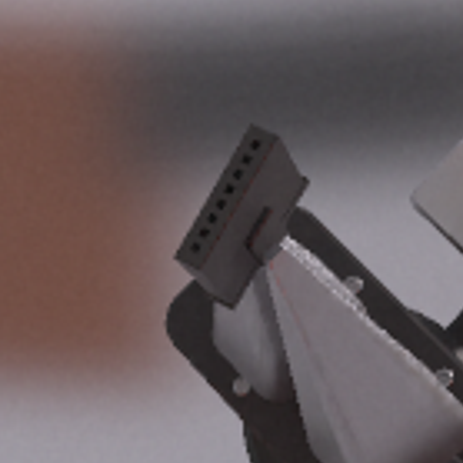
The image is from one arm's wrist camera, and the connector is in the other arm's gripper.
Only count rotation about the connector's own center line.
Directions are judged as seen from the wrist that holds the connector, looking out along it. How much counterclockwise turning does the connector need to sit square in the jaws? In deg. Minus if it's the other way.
17
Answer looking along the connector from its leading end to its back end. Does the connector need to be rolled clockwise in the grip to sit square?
yes
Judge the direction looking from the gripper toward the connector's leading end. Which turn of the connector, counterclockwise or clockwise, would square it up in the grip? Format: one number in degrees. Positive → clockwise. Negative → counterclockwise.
-17
